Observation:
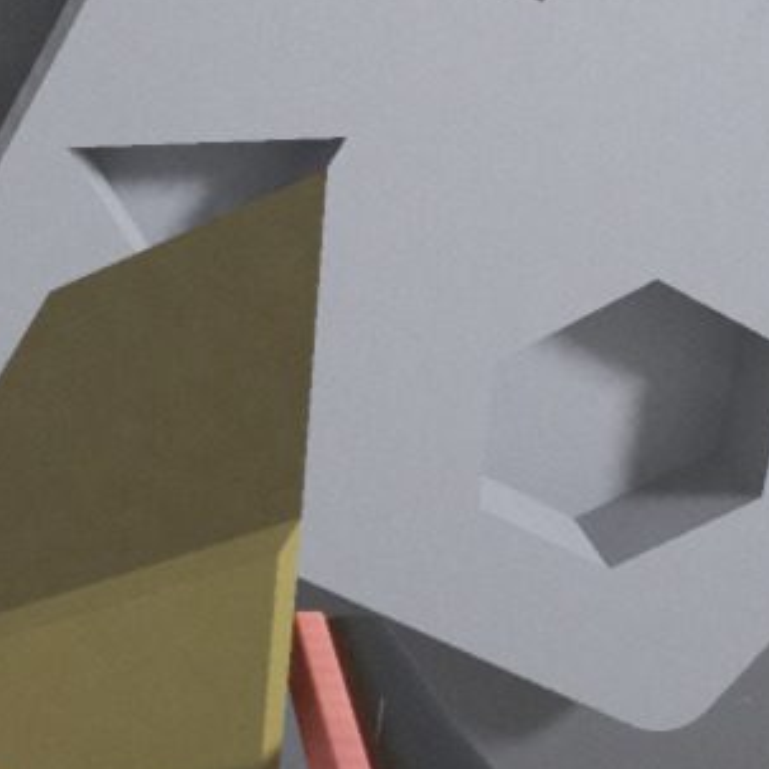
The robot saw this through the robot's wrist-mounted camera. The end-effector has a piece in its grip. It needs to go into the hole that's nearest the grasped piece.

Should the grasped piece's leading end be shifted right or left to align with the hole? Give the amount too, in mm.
1.5 mm right
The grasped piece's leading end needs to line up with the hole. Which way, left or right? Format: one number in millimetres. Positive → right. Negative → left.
1.5
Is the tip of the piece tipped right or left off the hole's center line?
Right
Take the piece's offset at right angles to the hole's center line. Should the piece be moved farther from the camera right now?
Yes
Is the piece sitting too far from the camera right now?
No
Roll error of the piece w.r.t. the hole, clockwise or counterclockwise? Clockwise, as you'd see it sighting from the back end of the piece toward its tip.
Counterclockwise
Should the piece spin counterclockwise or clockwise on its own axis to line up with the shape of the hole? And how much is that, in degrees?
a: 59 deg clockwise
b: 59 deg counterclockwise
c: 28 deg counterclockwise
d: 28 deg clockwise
d
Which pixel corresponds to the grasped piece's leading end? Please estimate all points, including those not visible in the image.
(224, 304)
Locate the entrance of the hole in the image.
(206, 217)
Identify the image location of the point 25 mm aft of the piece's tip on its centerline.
(198, 405)
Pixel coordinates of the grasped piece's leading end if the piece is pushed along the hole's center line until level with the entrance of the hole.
(194, 210)
